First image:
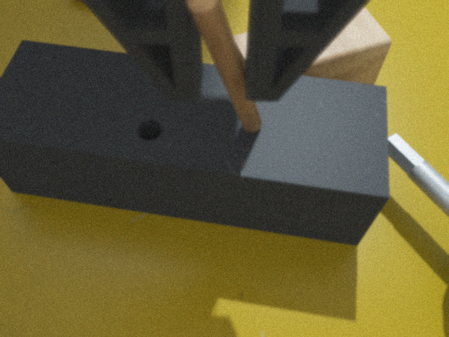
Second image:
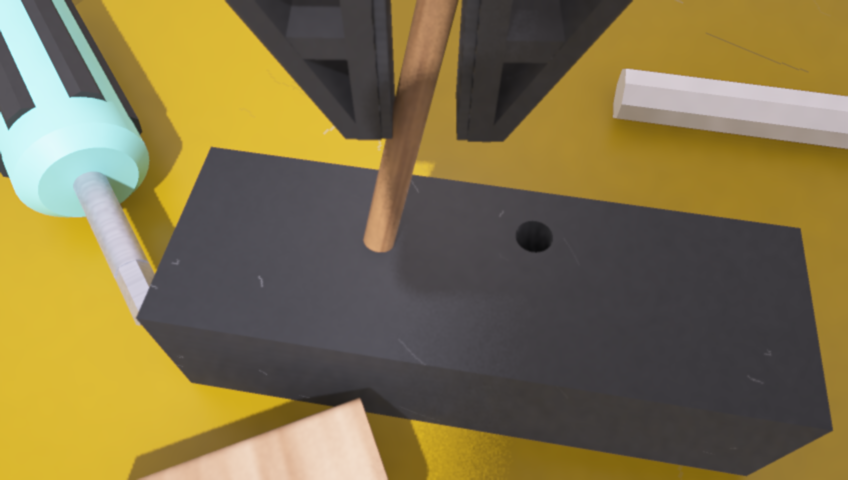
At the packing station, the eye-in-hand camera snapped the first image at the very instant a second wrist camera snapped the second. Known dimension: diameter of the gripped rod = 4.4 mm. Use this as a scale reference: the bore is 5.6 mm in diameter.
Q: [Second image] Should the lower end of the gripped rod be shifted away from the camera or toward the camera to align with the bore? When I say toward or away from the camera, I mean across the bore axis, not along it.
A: away

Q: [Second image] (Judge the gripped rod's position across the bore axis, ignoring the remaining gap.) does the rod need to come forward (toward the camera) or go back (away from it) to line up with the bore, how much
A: back, 4 mm

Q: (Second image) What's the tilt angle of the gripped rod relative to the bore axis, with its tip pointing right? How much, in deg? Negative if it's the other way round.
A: -11

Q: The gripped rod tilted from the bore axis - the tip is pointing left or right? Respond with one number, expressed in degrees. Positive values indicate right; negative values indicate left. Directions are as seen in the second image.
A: -11

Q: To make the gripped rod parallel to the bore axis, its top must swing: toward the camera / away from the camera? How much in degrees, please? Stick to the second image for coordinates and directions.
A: 16 deg toward

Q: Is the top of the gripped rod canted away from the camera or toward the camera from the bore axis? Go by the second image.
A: away
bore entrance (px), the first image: (149, 130)
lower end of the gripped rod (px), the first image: (252, 122)
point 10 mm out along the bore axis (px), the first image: (143, 100)
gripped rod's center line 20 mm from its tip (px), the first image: (235, 82)
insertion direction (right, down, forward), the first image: [-0.01, 0.53, 0.85]
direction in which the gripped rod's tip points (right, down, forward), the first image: [0.20, 0.28, 0.94]
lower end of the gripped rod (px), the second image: (378, 241)
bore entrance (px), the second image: (534, 236)
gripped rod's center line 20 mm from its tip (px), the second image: (406, 127)
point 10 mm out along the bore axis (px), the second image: (545, 197)
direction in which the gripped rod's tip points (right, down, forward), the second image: [-0.22, 0.72, 0.66]
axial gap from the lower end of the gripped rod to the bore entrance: 1 mm
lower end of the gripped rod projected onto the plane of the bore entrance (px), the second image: (379, 244)
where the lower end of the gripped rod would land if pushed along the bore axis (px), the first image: (251, 125)
